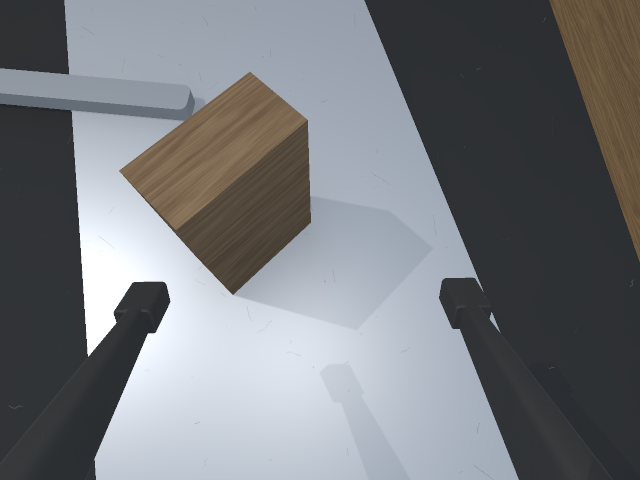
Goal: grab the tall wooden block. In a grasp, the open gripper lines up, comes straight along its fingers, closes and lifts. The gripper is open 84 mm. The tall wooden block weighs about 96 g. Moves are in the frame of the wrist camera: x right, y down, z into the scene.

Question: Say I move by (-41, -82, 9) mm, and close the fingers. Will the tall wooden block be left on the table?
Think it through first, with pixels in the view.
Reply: Open fingertips: (55, 40) and (310, 39)
Their height above the table: 106 mm
Way in: clear.
Between the pads: nothing. They close 16 mm to the side of it.
Answer: Yes
